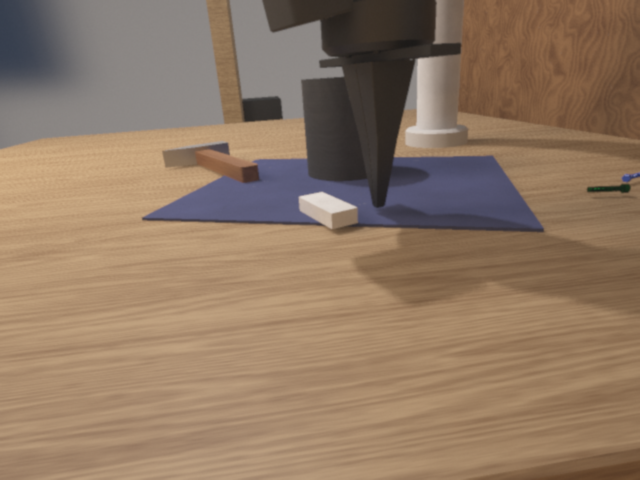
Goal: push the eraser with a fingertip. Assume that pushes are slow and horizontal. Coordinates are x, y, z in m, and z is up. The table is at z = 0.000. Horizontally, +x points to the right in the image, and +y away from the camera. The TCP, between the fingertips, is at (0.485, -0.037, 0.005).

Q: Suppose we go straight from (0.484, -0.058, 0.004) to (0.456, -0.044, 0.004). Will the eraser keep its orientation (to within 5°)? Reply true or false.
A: false
